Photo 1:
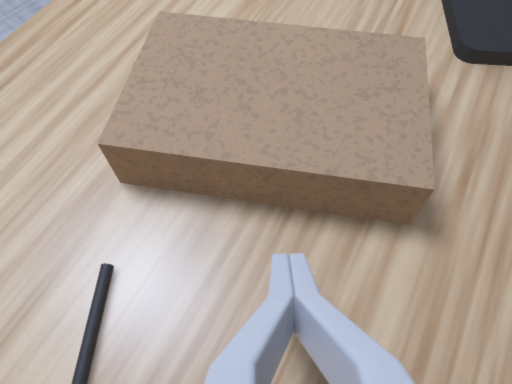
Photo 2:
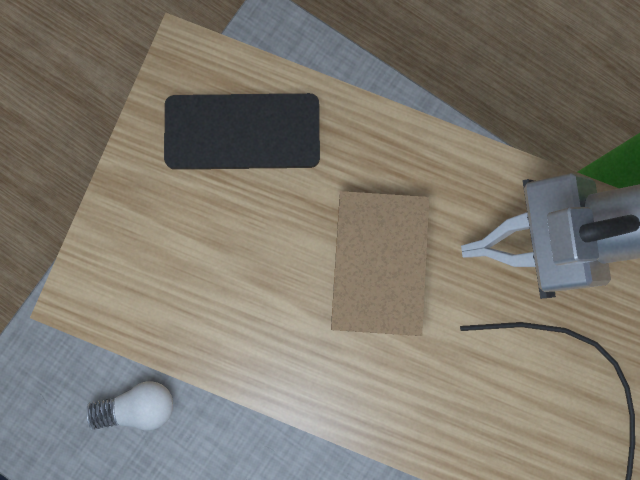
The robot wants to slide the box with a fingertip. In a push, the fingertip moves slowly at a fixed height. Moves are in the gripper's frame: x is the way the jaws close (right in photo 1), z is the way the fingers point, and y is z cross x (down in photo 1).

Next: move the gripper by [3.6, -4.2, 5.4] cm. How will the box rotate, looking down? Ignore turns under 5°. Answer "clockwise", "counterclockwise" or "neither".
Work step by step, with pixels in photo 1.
The push goes from [288, 272] to [364, 118].
In photo 1, it goes mostly up.
The center of mass is at [274, 109]. Projected to the push's height, it's at [274, 97].
The push's line passes right of the center of mass.
Pushing up, right of the center of mass, turns it counterclockwise.
Answer: counterclockwise

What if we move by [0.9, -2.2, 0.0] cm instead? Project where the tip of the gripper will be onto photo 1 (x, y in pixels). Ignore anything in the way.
[317, 215]

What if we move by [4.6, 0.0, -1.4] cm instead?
[439, 295]
